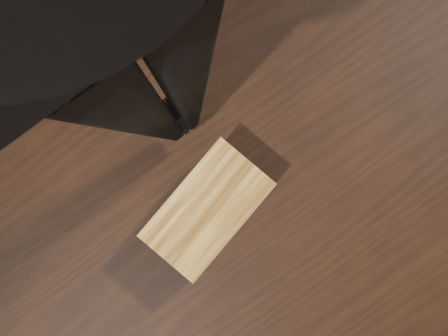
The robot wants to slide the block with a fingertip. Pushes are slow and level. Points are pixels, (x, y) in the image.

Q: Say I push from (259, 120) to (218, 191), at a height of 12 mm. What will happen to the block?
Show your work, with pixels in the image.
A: In the image, it goes mostly down.
The center of mass is at (208, 210).
The push's line passes through the center of mass.
Pushing down, through the center of mass, slides it with almost no turn.
Answer: It slides along with almost no turn.
